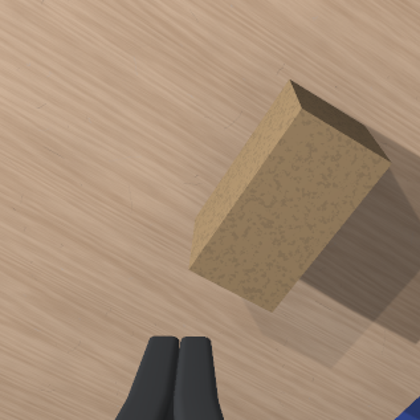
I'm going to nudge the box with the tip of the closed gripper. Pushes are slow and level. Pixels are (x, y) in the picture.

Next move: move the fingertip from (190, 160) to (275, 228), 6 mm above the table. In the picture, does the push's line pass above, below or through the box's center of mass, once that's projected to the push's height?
Below it

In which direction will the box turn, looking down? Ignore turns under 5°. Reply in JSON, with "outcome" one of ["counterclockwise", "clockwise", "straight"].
{"outcome": "counterclockwise"}
